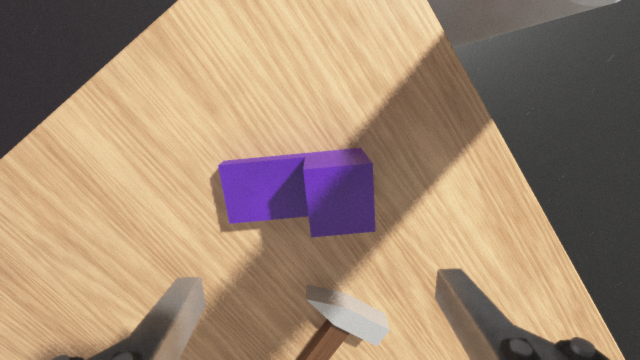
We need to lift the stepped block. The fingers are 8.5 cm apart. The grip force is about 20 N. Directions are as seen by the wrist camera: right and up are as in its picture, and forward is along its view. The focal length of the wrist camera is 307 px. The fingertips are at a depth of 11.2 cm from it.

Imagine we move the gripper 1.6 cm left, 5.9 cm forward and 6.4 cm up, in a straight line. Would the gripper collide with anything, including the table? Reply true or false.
false
